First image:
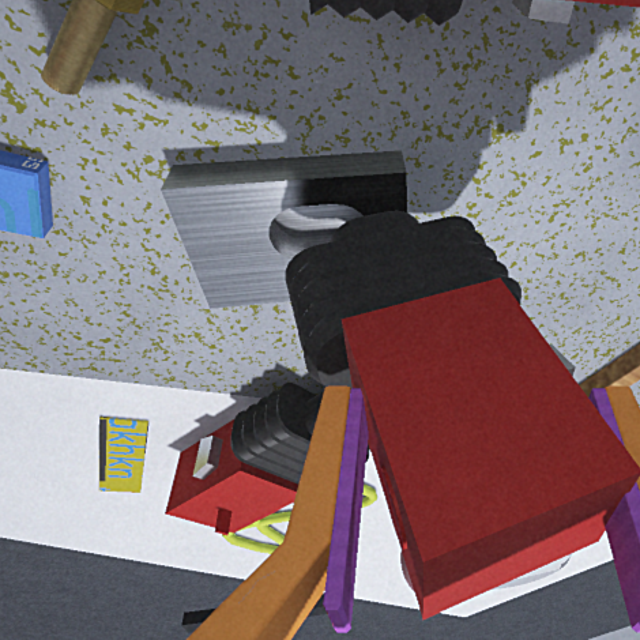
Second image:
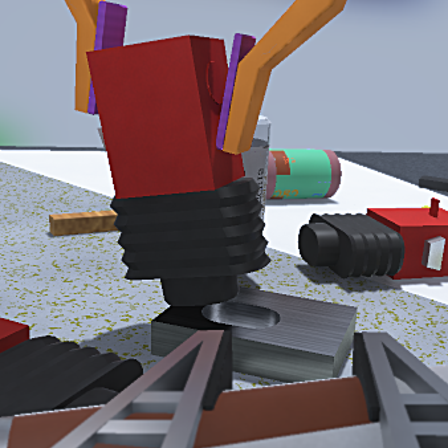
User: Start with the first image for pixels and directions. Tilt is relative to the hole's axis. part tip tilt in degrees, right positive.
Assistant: -12.6
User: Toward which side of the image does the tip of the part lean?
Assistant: Left
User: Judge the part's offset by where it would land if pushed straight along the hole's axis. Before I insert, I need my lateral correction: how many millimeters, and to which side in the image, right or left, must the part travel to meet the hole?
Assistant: 13.5 mm, left
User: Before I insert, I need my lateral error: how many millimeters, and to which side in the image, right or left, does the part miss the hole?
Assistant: 13.5 mm, right
